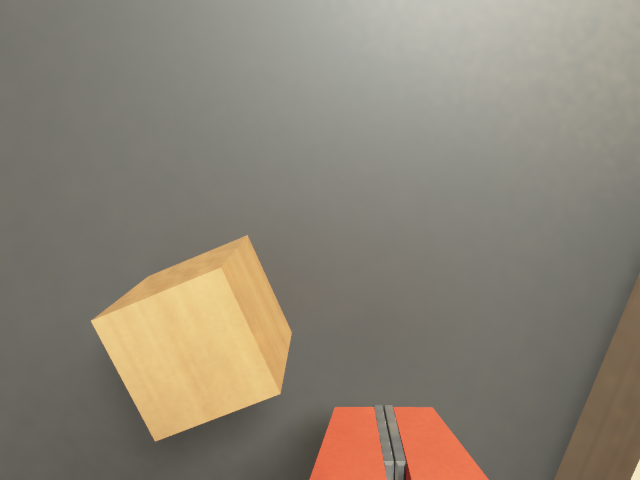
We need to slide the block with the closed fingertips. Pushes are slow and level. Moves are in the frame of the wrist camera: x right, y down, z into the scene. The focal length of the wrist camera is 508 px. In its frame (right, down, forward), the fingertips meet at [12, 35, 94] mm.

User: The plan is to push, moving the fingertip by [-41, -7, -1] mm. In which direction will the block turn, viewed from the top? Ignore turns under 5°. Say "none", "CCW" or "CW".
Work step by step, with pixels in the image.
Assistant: The push goes from [382, 428] to [158, 392].
In the image, it goes mostly left.
The center of mass is at [206, 327]. Projected to the push's height, it's at [202, 333].
The push's line passes below the center of mass.
Pushing left, below the center of mass, turns it clockwise.
Answer: CW
